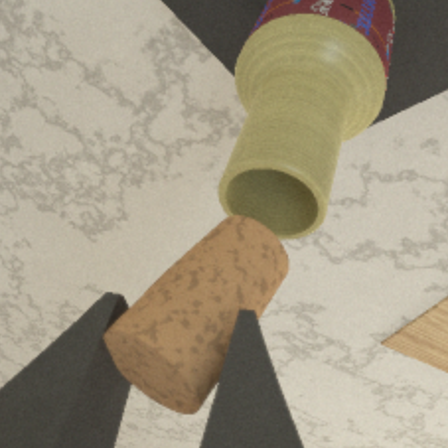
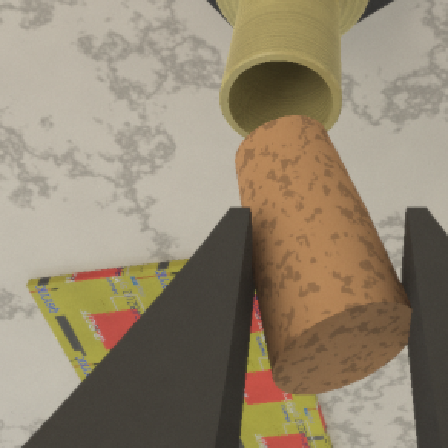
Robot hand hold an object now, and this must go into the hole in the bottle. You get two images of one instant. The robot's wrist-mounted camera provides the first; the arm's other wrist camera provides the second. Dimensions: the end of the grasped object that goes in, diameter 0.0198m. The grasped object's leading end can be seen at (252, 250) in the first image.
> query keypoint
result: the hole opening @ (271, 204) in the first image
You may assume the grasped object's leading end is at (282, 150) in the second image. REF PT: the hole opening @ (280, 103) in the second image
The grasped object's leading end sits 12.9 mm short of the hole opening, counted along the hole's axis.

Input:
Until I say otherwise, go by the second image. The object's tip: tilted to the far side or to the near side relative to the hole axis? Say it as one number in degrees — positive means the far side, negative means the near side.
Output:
-5
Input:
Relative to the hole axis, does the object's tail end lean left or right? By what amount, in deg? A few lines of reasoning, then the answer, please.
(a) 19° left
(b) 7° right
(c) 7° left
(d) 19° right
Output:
Tip at (282, 150)
30 mm back along its center line: (336, 317)
If it were straight, that would be at (268, 313)
The difference has a component of 68.8 px right
At about 7.12 px/mm, that's 68.8 / 7.12 = 9.7 mm
Its tail end leans asin(9.7 / 30) = 19° that way, so its tip points left
So: d
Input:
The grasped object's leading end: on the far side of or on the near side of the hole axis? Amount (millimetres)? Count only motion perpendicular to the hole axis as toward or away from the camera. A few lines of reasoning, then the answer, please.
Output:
The second image: tip at (282, 150), hole at (280, 103)
The first image: tip at (252, 250), hole at (271, 204)
Let g be the gap along the axis, d the offset away from the second image's camera, and s the offset to the right in the second image
s ≈ 1.1 mm
In the second image it looks 8.1 mm out along the axis: 0.66 g + 0.75 d = 8.1
In the first image it looks 10.0 mm out along the axis: 0.74 g - 0.66 d + 0.13 s = 10.0
Solving: g = 12.9 mm, d = -0.5 mm
So: near side, 0.5 mm
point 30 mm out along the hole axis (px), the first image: (238, 319)
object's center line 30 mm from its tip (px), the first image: (164, 355)
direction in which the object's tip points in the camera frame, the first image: [0.40, -0.63, 0.67]
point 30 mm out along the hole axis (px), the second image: (268, 234)
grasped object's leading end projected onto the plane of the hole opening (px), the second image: (286, 101)
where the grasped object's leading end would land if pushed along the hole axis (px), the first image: (266, 205)
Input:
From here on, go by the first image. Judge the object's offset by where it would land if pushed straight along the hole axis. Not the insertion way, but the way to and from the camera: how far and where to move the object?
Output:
0.7 mm closer to the camera
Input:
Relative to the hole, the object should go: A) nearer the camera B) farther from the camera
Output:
A
